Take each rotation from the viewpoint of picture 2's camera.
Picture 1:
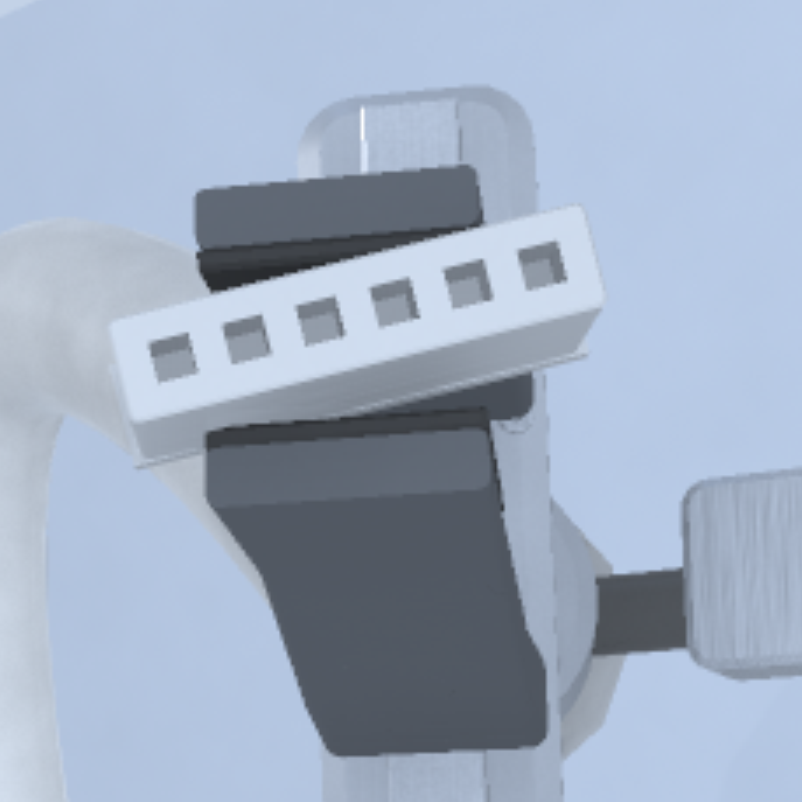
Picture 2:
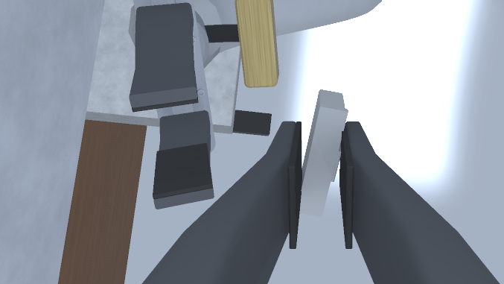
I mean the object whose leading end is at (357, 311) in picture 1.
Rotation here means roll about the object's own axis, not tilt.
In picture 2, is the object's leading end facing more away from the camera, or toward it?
Away
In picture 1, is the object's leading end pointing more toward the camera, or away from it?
Toward
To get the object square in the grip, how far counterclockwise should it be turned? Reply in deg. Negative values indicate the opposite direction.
11.7
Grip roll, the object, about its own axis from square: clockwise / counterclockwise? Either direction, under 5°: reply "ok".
Clockwise
